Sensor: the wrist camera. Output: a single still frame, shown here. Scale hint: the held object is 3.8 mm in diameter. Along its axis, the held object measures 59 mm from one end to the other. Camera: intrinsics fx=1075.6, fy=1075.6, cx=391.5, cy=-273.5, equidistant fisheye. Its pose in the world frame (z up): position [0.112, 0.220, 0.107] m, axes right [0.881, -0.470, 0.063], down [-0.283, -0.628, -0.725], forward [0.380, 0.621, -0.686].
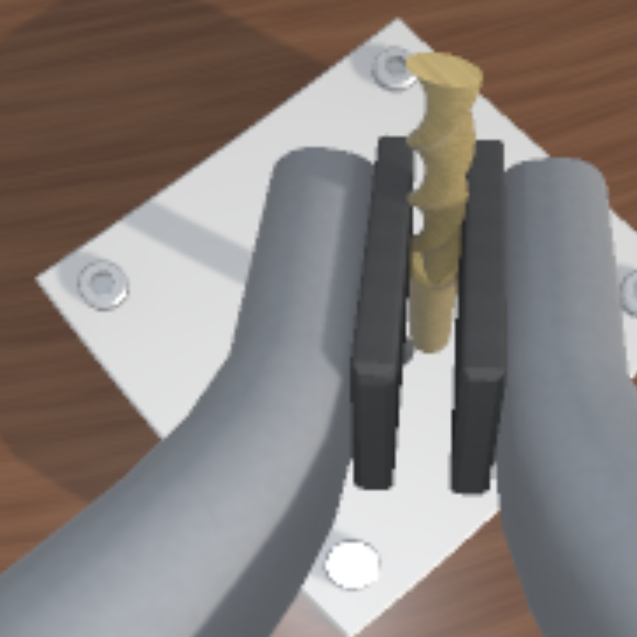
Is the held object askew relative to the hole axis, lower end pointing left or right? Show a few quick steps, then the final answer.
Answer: Lower end at (430, 335)
50 mm back along its center line: (440, 141)
If it were straight, that would be at (513, 116)
The difference has a component of 74.0 px left
At about 17.98 px/mm, that's 74.0 / 17.98 = 4.1 mm
Its upper end leans asin(4.1 / 50) = 5° that way, so its lower end points right
Answer: right

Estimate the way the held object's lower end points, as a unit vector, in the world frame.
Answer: [0.09, -0.01, -1.00]

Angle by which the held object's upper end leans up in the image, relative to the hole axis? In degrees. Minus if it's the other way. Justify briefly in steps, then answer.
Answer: Lower end at (430, 335)
50 mm back along its center line: (440, 141)
If it were straight, that would be at (513, 116)
The difference has a component of 23.8 px down in the image
At about 16.07 px/mm, that's 23.8 / 16.07 = 1.5 mm
Its upper end leans asin(1.5 / 50) = 2° that way, so its lower end points up in the image
Answer: -2

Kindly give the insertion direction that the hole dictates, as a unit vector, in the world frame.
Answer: [0.00, 0.00, -1.00]

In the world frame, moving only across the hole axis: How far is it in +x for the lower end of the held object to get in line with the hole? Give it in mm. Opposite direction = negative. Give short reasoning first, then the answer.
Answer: Move right ≈ -2.9 mm, along [0.88, -0.47, 0.00]
Move down in the image ≈ -0.3 mm, along [-0.47, -0.88, 0.00]
x: -2.9 × 0.88 + -0.3 × -0.47 = -2.4 mm
Answer: -2.4
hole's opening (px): (394, 349)
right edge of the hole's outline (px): (414, 350)
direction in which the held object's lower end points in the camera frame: [0.02, 0.71, 0.71]

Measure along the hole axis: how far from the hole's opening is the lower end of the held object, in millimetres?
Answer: Hard to tell from nearly end-on: about 1 to 13 mm. A look from the side would settle it.
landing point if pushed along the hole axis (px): (423, 353)
